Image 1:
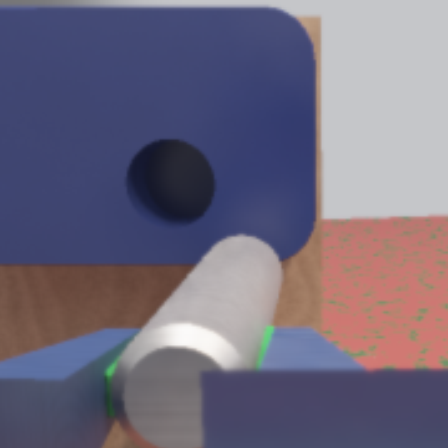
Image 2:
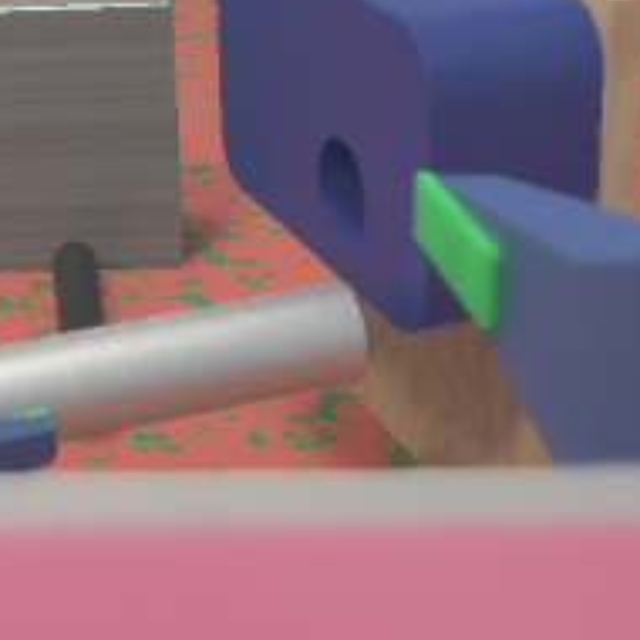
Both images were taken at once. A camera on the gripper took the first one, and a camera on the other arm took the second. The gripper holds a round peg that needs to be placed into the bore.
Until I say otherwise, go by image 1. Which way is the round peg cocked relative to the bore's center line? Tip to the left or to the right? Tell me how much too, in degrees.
0°

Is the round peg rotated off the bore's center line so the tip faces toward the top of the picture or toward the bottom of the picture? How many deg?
0°

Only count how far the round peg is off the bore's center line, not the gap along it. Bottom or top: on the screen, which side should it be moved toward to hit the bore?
top

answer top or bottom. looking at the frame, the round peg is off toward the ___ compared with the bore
bottom

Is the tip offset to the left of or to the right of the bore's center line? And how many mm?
15 mm right

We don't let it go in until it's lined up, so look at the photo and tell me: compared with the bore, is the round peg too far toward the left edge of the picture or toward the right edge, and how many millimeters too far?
Toward the right edge, 15 mm
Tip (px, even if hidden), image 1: [242, 273]
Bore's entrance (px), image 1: [170, 184]
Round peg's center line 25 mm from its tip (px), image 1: [230, 298]
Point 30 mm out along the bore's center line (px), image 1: [141, 195]
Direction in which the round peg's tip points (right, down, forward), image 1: [0.00, -0.20, 0.98]
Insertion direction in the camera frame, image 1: [-0.01, -0.19, 0.98]
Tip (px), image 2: [356, 328]
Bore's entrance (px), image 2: [341, 190]
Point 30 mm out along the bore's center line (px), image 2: [170, 219]
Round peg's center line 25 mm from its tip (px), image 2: [210, 358]
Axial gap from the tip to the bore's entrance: 4 mm
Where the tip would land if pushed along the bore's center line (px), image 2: [381, 324]
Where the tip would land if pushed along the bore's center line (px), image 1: [244, 270]
